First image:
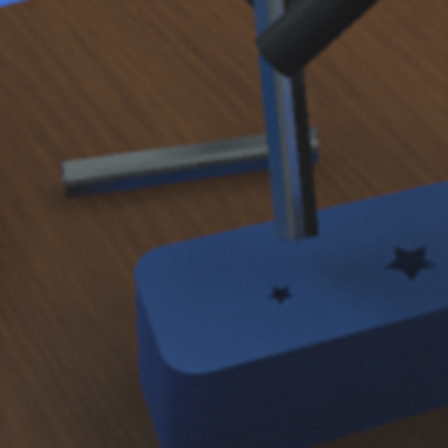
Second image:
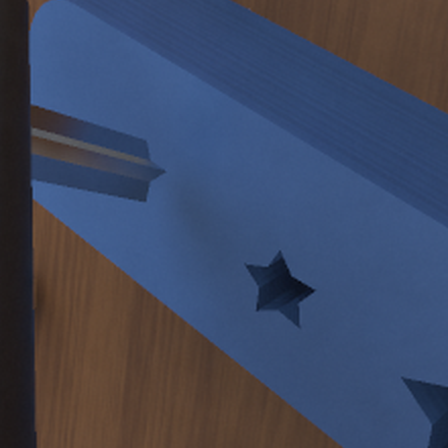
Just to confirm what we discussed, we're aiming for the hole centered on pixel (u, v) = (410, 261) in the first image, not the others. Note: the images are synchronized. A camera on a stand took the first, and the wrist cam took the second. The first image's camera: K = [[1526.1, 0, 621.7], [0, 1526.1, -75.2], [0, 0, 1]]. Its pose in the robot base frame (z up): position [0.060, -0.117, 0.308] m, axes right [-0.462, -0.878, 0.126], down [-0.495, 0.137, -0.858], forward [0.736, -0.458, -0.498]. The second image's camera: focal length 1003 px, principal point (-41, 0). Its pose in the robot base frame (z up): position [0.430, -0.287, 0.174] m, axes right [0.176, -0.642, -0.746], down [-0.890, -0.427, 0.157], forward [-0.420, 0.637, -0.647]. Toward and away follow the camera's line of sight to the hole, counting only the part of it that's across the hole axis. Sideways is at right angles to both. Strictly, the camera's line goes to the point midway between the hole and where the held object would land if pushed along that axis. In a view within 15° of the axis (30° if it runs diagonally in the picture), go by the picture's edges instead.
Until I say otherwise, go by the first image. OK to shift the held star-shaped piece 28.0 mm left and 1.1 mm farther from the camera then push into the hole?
Not yet. That move goes the wrong way. Tilt the held star-shaped piece's back end 8° right and 25° closer to the camera, pivoting on its leading end. Turn it 4° counterclockwise, as seen from its back end. Shift the held star-shaped piece 28.0 mm right and 1.1 mm farther from the camera. Then slide it straight in.
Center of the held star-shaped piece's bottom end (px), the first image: (298, 237)
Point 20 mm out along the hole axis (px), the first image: (415, 201)
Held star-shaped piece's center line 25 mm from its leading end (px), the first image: (289, 138)
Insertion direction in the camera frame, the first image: [-0.13, 0.86, 0.50]
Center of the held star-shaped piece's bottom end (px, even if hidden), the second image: (138, 171)
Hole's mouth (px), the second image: (278, 288)
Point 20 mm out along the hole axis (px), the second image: (207, 334)
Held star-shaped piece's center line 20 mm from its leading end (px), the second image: (83, 157)
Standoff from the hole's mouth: 8.6 mm
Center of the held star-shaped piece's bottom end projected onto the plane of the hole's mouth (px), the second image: (168, 158)
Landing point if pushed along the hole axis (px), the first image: (297, 262)
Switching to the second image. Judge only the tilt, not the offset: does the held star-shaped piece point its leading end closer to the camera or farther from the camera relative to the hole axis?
Farther
